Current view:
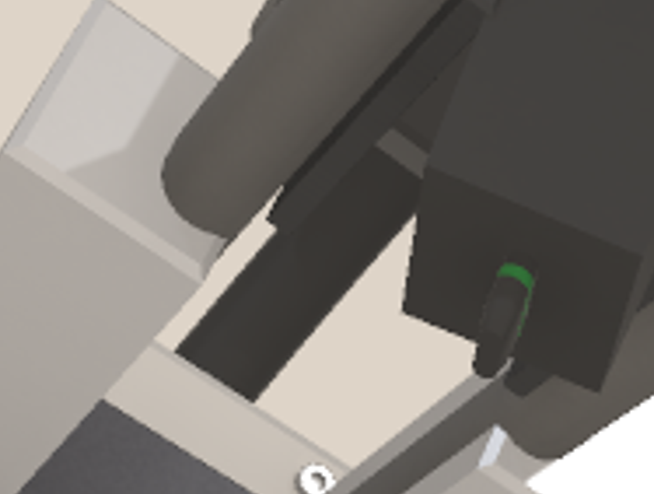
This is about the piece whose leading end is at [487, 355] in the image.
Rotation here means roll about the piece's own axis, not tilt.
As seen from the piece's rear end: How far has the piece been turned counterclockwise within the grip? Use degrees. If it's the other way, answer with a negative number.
-22
